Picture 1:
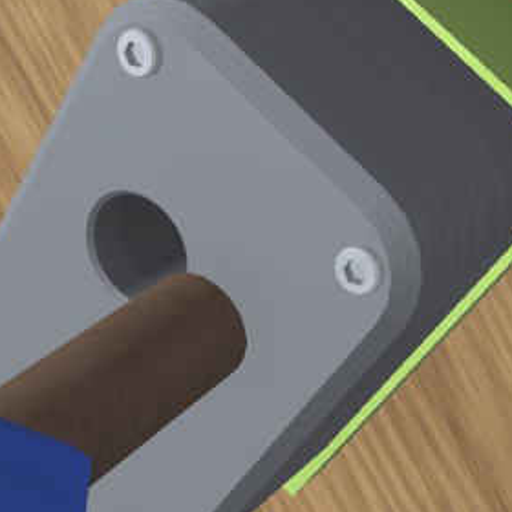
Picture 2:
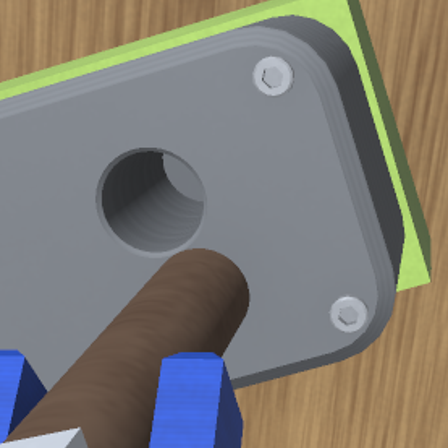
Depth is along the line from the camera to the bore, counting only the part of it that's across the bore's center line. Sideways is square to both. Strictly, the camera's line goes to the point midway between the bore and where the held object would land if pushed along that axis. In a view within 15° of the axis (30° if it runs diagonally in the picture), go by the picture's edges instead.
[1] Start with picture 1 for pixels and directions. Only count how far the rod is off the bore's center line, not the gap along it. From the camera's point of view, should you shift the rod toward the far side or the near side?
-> The far side
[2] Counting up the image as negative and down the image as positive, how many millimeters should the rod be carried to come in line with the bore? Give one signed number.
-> -8 mm
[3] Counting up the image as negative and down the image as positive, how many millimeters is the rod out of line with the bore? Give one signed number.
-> +8 mm
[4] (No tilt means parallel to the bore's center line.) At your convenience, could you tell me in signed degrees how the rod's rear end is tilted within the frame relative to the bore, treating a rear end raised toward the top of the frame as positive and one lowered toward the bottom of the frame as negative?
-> -3°
